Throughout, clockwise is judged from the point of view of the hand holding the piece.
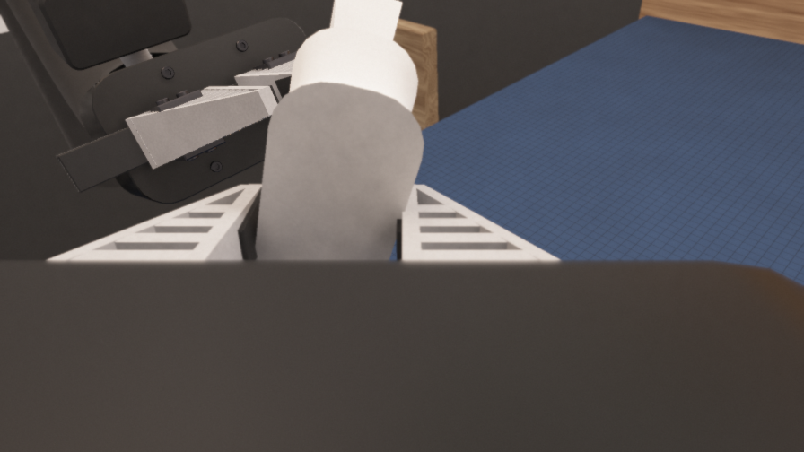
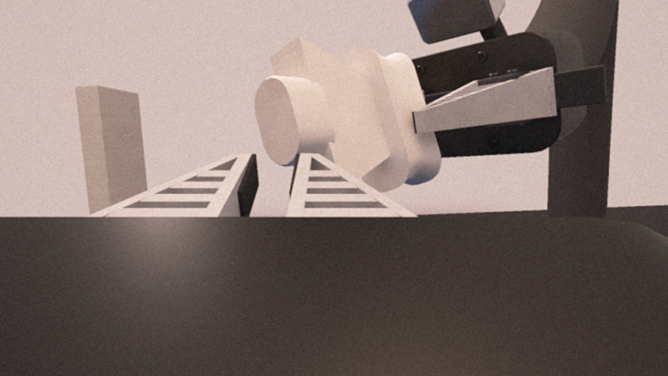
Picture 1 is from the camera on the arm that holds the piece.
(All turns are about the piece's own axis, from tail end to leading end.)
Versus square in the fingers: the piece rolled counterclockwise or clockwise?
Clockwise
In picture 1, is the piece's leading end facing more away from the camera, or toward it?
Away
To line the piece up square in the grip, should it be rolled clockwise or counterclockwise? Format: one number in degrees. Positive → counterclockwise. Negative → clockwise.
14
